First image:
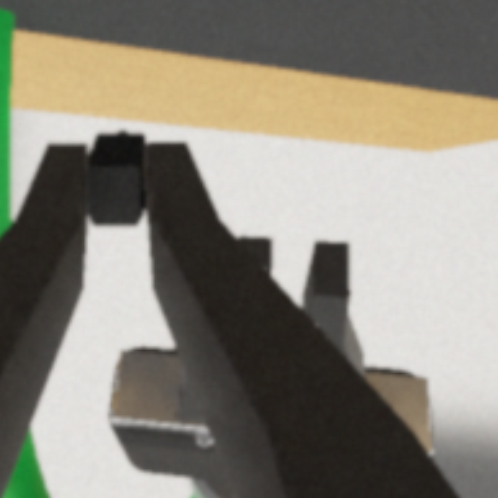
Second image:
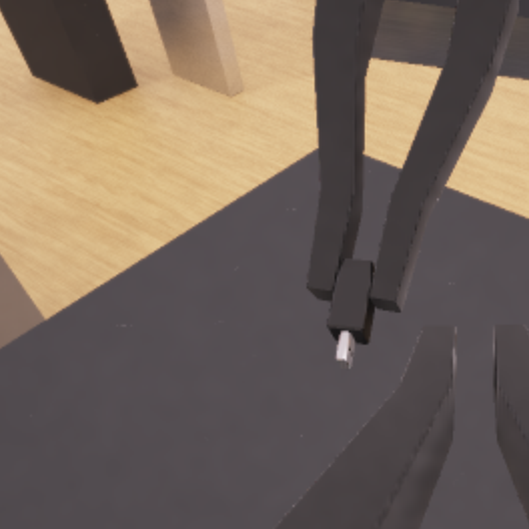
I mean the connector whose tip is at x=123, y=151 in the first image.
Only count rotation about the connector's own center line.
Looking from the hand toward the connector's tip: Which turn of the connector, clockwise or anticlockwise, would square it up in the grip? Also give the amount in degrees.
clockwise, 1 degree

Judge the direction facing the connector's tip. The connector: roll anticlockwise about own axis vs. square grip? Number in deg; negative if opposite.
-1
